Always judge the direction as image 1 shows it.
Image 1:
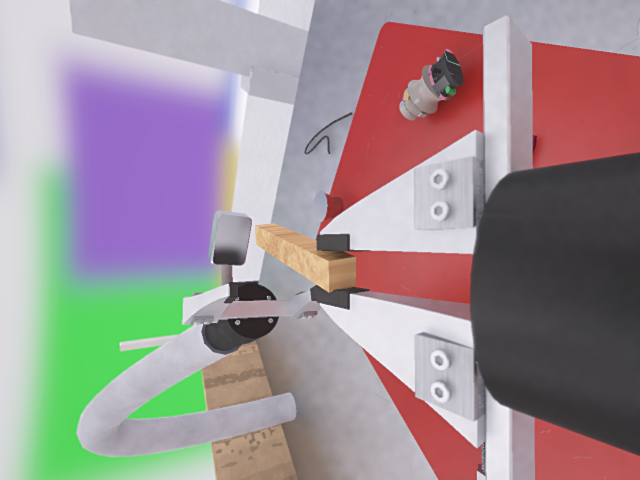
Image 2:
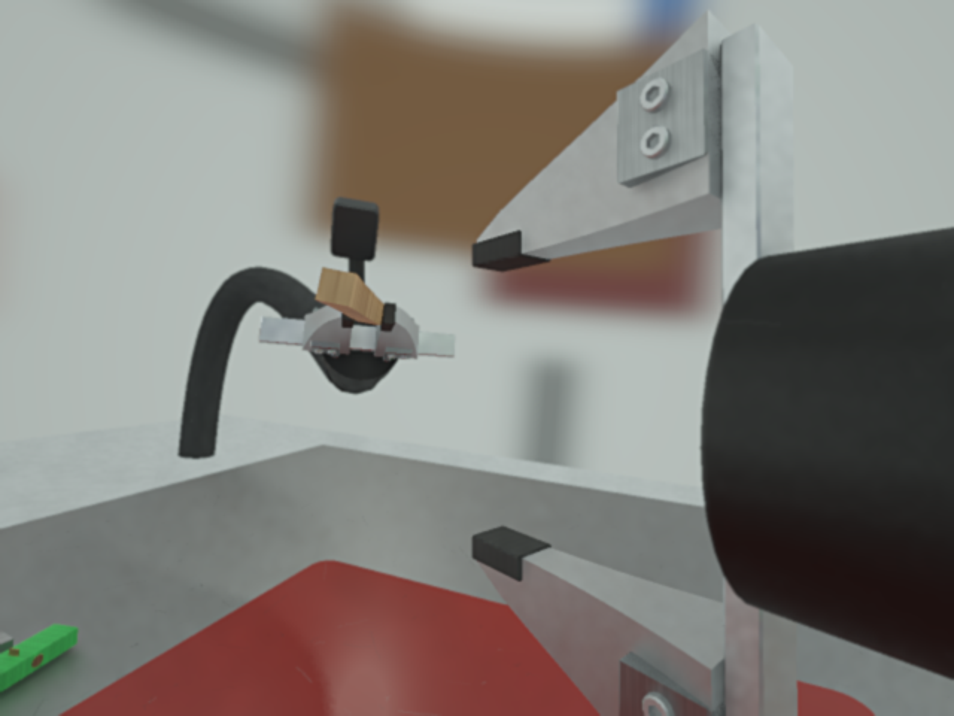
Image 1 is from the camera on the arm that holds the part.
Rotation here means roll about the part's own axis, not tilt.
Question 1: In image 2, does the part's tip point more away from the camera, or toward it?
Toward

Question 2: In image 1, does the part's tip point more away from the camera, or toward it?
Away

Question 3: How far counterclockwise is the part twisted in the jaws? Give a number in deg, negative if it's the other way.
7
